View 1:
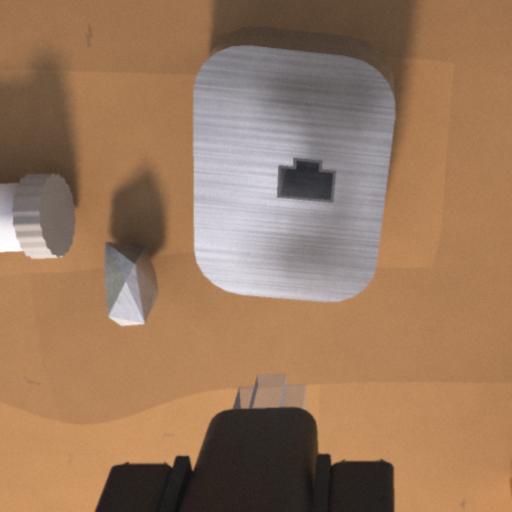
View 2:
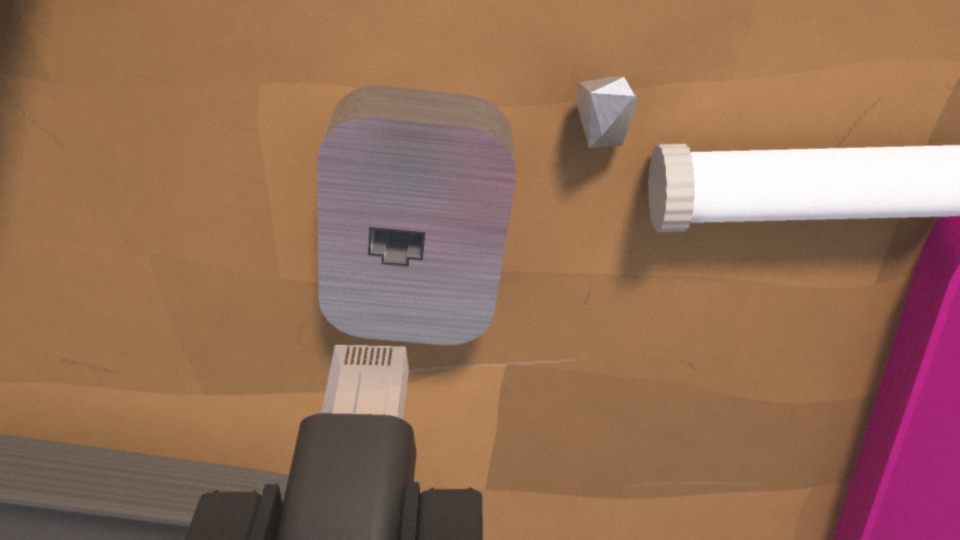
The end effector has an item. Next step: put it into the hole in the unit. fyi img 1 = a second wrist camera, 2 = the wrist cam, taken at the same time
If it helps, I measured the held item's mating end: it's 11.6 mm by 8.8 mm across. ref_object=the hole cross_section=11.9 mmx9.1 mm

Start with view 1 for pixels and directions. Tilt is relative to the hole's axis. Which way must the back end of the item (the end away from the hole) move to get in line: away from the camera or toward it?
Away from the camera
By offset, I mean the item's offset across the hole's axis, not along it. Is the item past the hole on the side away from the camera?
Yes
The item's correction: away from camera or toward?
Toward the camera.
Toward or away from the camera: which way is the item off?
Away from the camera
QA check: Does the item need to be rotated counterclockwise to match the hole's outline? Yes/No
No
